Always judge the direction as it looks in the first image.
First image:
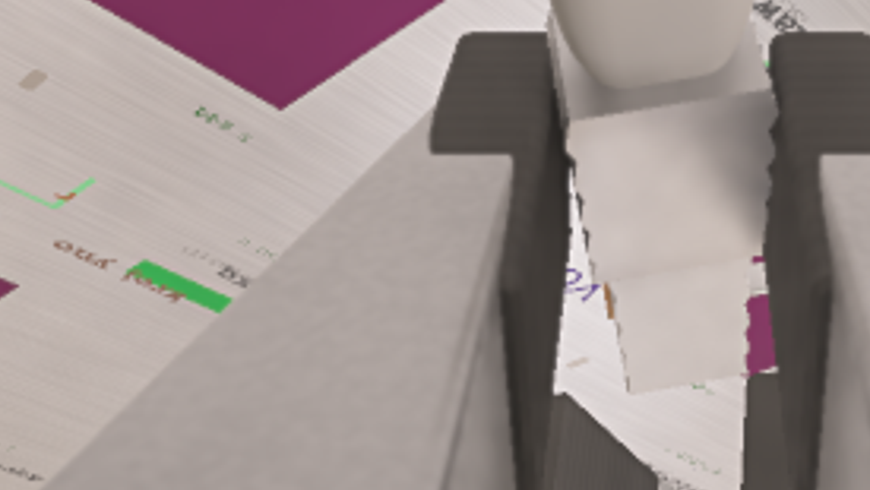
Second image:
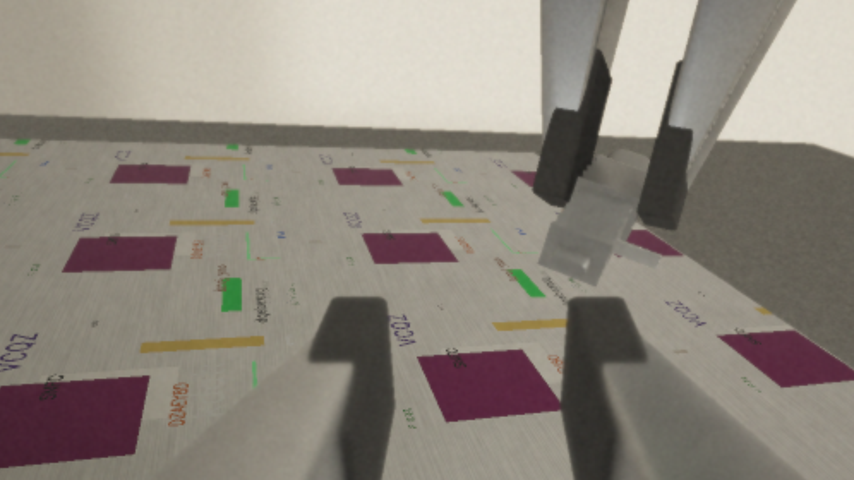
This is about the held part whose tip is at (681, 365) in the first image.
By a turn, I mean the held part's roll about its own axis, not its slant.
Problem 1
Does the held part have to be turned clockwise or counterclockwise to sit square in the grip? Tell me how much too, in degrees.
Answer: 10° clockwise
